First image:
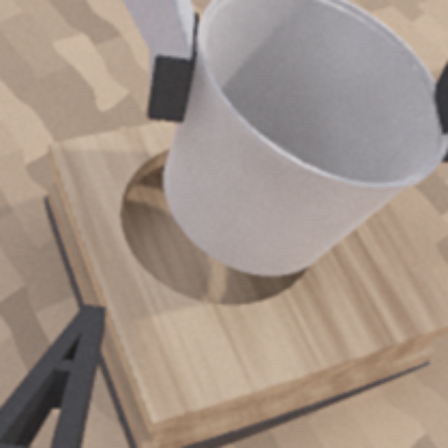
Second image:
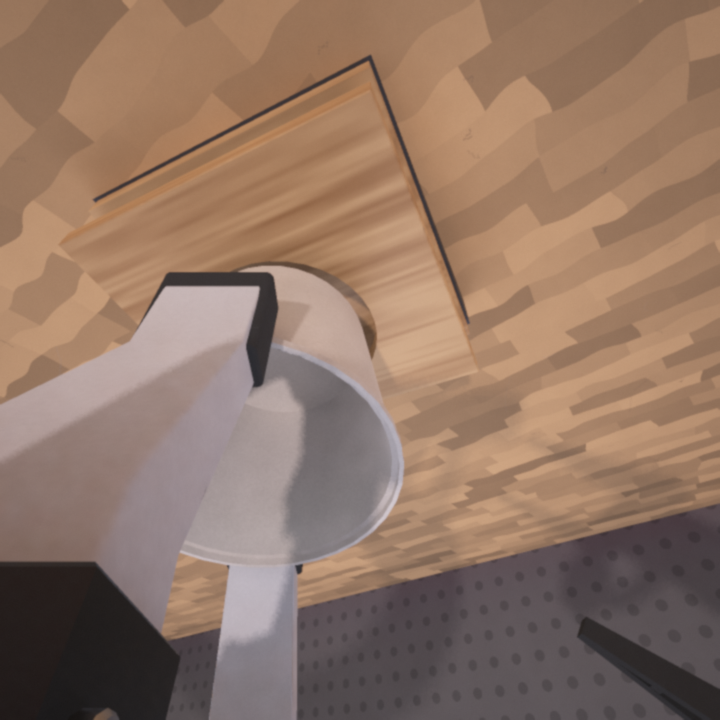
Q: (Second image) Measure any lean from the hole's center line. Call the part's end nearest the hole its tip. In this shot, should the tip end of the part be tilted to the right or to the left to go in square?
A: It should be tilted to the left.
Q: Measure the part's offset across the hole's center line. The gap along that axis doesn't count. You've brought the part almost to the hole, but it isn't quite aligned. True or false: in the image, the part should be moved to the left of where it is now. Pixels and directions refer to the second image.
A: False
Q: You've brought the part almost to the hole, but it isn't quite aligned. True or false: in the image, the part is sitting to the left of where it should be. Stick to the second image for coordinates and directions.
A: True
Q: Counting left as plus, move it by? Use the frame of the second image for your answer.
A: -2 mm
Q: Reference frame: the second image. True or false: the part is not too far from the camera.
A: True
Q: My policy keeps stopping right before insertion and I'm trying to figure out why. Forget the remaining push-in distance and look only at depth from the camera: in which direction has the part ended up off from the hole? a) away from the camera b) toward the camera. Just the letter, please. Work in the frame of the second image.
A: b
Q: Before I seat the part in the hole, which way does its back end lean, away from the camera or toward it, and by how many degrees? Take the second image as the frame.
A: Toward the camera, by 10.3 degrees.
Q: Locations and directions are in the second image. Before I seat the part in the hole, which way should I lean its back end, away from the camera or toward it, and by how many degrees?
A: Away from the camera, by 10.3 degrees.
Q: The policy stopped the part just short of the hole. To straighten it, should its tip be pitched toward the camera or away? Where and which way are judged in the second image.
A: Its tip should be pitched toward the camera.
